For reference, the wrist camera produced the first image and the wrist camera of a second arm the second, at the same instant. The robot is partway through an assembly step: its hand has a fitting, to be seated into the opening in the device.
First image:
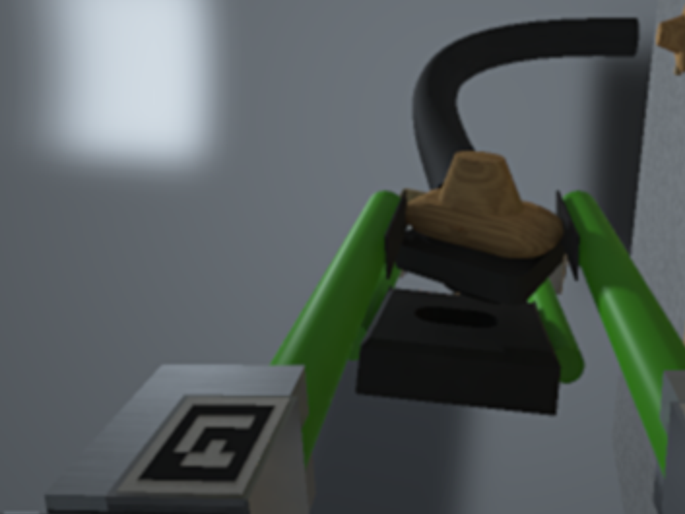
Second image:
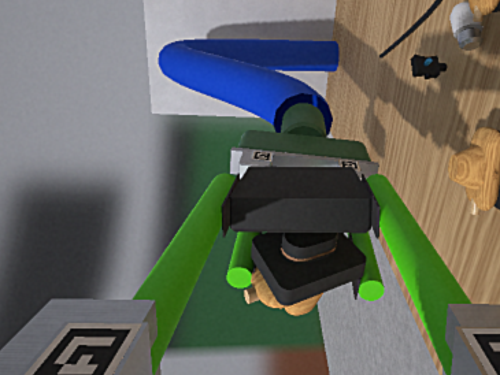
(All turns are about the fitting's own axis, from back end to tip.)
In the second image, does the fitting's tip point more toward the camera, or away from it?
Toward
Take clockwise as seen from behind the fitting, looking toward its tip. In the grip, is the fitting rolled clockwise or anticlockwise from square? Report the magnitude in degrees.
Clockwise, 30 degrees
